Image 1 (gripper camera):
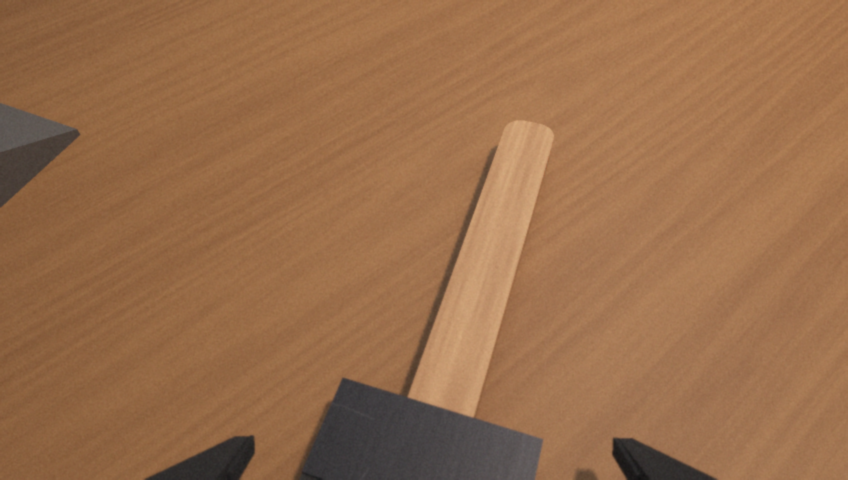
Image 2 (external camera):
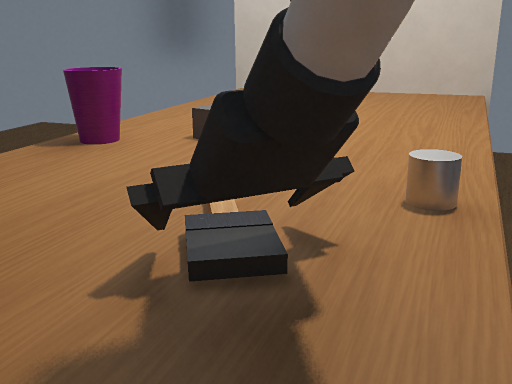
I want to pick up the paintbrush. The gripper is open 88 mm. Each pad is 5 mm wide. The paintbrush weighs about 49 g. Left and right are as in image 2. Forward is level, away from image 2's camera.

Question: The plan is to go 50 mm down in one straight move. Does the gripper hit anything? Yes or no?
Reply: Yes
